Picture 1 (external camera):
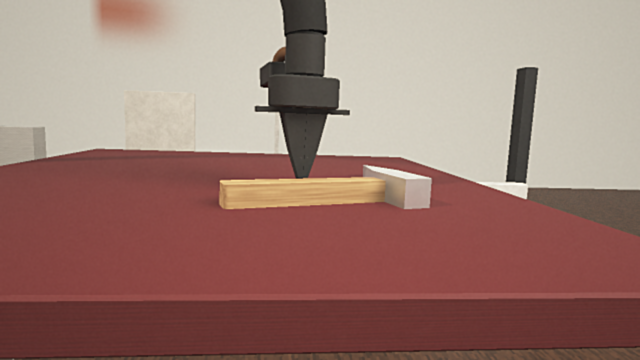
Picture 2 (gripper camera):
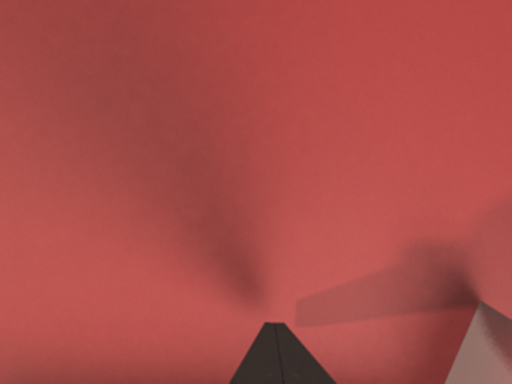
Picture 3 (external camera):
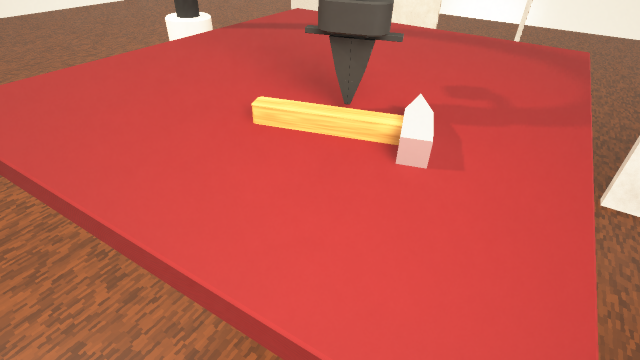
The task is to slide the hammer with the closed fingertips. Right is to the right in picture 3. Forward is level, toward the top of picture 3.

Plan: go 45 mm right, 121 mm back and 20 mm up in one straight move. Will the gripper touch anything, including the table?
Yes.
